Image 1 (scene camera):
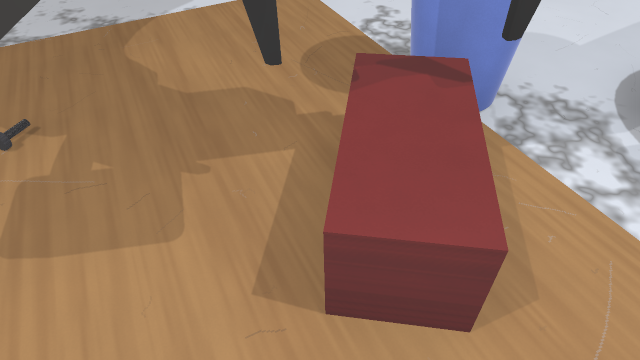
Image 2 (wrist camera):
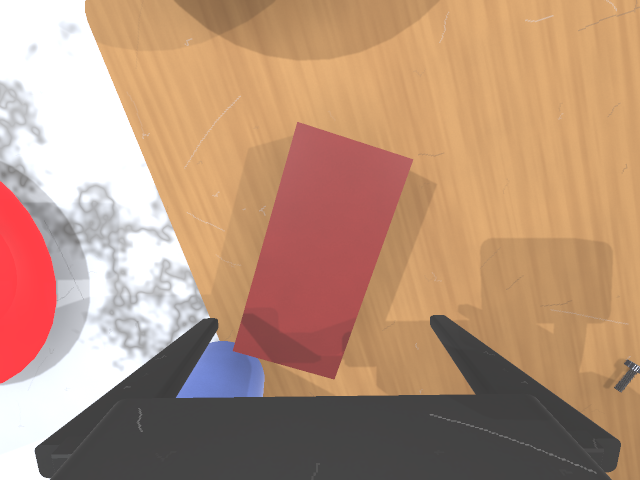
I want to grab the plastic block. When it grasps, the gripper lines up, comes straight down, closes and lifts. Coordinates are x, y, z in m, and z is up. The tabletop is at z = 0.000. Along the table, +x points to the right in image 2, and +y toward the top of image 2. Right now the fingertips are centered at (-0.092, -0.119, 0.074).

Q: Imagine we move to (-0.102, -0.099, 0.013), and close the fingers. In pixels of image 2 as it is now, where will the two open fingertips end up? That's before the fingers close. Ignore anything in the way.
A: (229, 248) and (383, 245)

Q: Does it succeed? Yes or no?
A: Yes
